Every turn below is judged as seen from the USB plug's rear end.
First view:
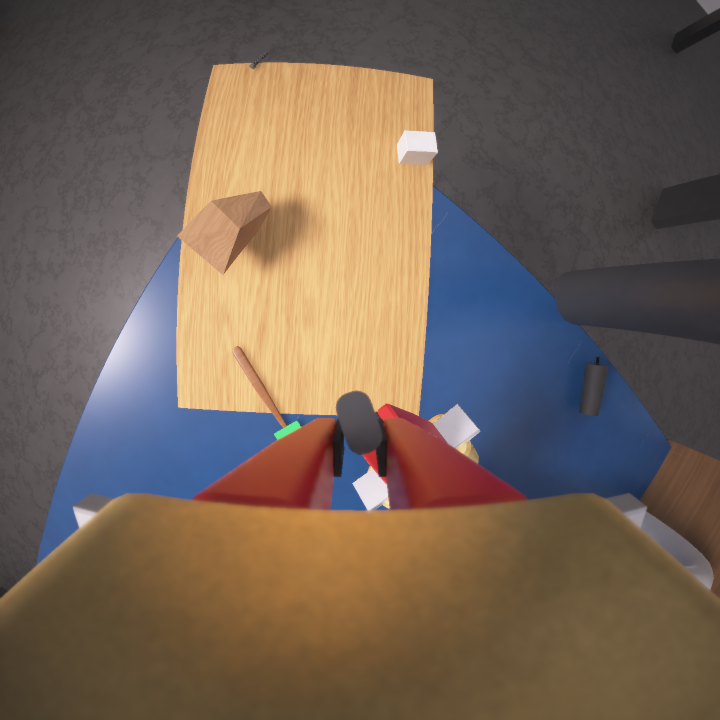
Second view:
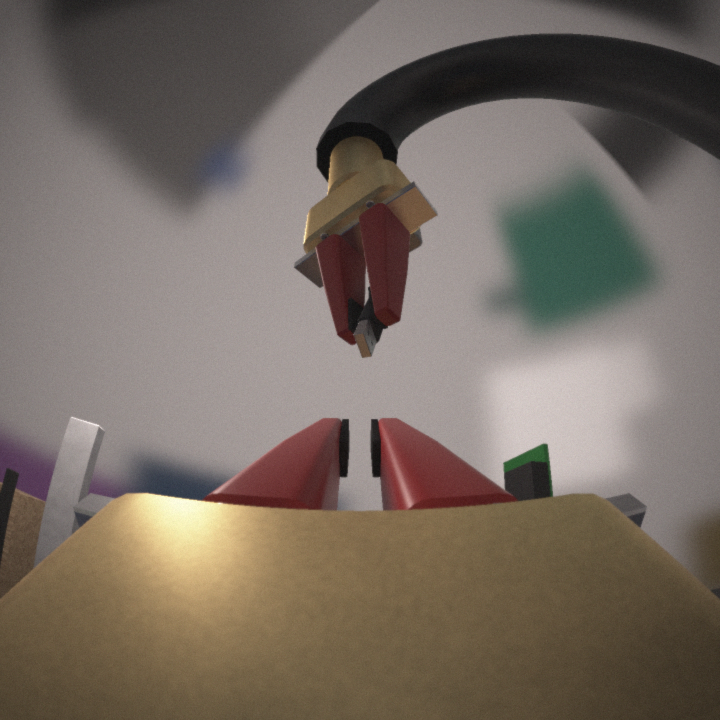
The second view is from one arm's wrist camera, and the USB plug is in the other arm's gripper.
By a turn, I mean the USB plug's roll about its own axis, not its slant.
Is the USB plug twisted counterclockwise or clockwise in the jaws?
Counterclockwise
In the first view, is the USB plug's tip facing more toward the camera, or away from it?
Away
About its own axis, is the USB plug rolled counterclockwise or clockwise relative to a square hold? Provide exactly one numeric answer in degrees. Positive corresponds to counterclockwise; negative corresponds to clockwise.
18
